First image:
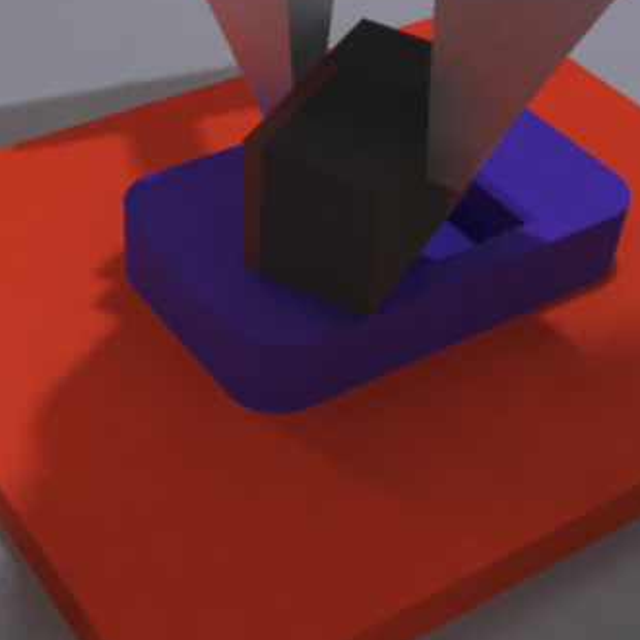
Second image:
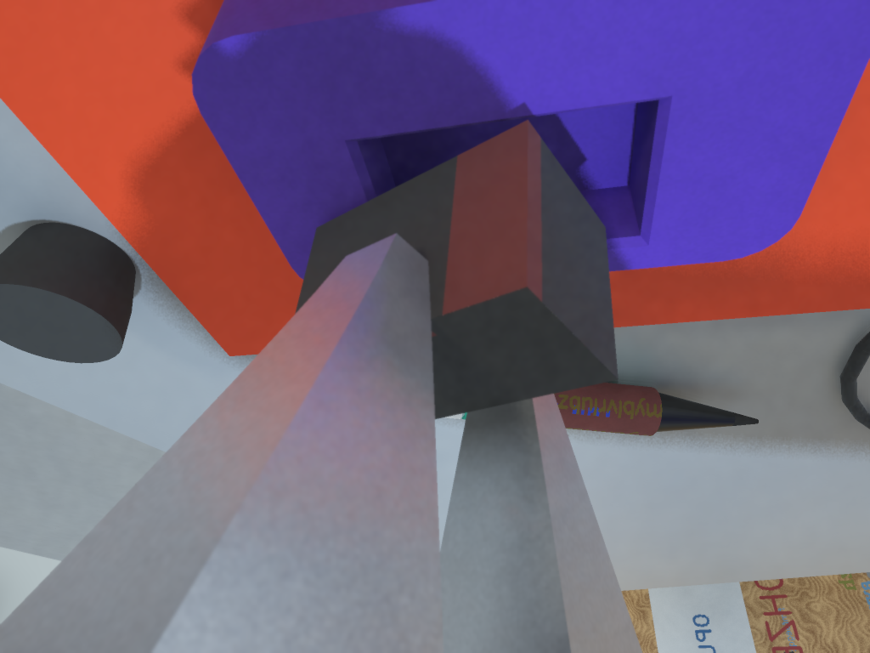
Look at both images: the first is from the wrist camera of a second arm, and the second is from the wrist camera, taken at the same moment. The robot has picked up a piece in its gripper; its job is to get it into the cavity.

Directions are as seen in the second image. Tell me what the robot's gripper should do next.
Swing the piece's rear end 3° to the right and 2° toward the viewer, pivoting on its leading end. Twist it 26° clockwise, as seen from its rear end. Move the piece 9.0 mm to the right and 3.7 mm toward the viewer. Then guide it straight in.
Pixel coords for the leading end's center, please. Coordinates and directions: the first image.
(360, 225)
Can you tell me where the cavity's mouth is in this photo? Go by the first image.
(390, 214)
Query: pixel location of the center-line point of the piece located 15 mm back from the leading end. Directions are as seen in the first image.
(366, 160)
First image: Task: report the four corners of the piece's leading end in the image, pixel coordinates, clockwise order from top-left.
(353, 142), (471, 186), (369, 319), (242, 266)
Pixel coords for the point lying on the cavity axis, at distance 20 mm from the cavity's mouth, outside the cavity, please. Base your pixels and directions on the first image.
(402, 125)
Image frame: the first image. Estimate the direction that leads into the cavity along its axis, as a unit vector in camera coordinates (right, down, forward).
[-0.05, 0.72, 0.69]
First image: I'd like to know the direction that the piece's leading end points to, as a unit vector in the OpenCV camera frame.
[-0.02, 0.68, 0.74]
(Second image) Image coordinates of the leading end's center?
(456, 227)
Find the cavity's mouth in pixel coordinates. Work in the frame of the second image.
(509, 197)
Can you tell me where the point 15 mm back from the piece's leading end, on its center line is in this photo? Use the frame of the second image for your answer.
(450, 299)
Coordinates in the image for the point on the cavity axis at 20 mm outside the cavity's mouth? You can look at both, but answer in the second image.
(514, 292)
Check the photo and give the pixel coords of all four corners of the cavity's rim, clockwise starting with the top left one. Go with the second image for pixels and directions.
(355, 146), (660, 105), (641, 241), (398, 265)
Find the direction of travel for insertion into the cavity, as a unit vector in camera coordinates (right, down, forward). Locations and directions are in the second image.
[0.03, -0.82, 0.57]
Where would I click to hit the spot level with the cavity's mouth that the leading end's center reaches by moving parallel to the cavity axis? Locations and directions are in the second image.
(456, 215)
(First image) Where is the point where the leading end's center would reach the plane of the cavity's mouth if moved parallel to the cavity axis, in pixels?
(359, 237)
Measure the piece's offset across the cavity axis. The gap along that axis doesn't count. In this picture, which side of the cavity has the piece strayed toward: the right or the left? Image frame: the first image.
It has strayed toward the left.
